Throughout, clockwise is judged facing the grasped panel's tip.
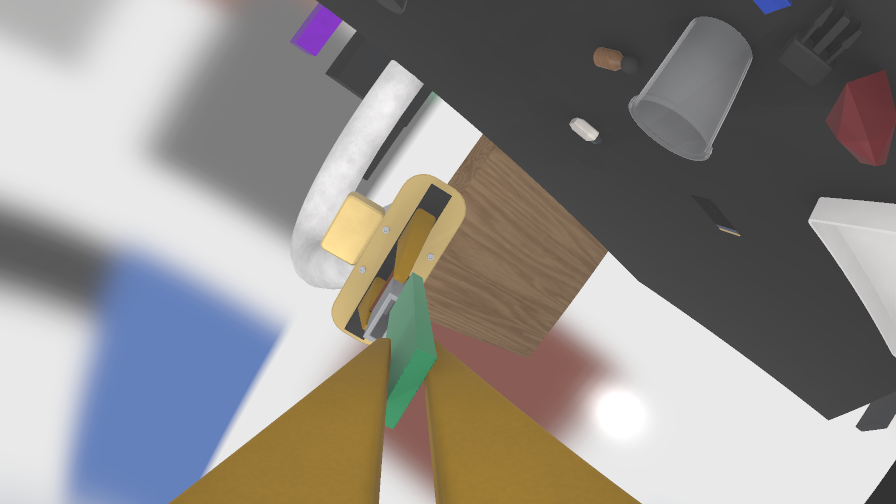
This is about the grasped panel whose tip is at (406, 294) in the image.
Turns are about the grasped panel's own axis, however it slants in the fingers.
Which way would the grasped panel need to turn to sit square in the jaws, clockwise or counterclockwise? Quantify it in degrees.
clockwise, 28°
